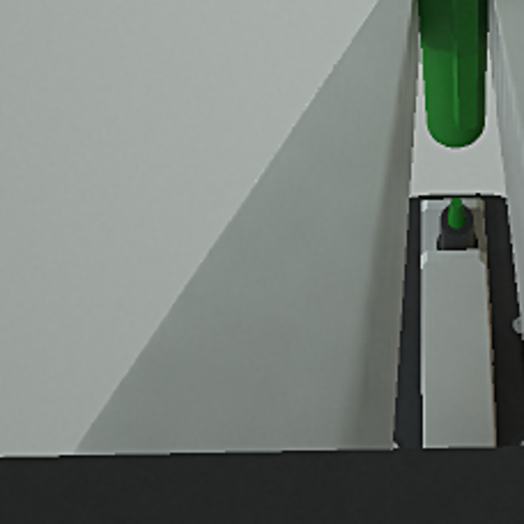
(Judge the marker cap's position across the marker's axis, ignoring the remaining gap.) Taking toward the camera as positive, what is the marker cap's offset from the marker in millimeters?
-5.2 mm
